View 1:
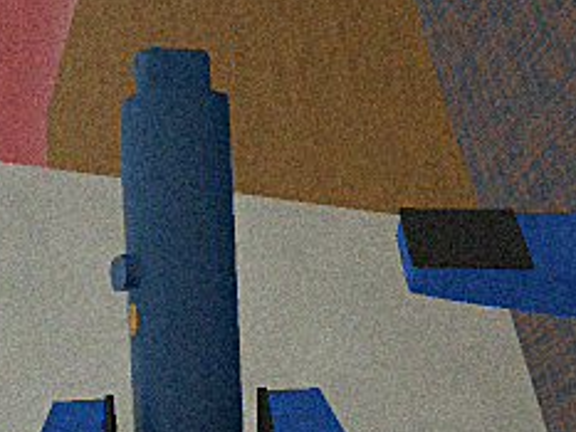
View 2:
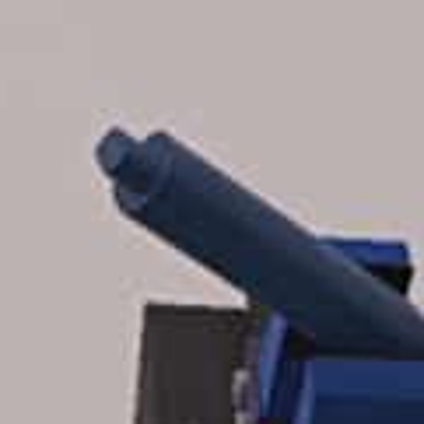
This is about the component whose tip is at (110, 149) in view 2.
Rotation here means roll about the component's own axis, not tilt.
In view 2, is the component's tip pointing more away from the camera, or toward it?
Toward
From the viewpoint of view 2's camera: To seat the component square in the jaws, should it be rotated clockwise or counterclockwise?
Clockwise
